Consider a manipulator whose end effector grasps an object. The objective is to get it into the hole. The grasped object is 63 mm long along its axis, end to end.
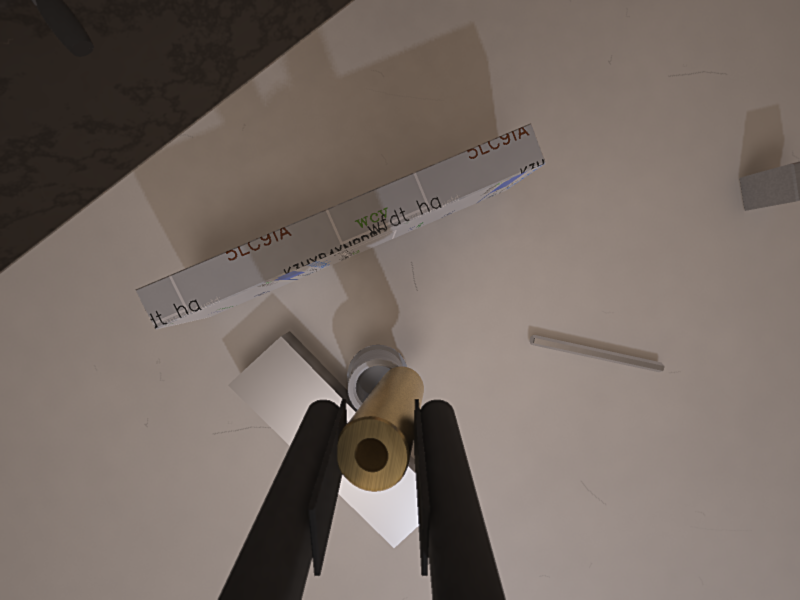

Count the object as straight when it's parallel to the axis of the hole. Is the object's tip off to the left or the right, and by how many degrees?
The right, 10.9°

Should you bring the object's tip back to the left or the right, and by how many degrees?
The left, 10.9°

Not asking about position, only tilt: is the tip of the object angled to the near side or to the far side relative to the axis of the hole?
far side

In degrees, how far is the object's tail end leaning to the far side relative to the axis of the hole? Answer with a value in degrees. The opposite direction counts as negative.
-4.5
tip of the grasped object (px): (401, 388)
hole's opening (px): (377, 388)
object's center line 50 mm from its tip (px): (380, 434)
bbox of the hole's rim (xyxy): [355, 366, 400, 409]
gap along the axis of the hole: 2.1 mm
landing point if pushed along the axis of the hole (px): (401, 386)
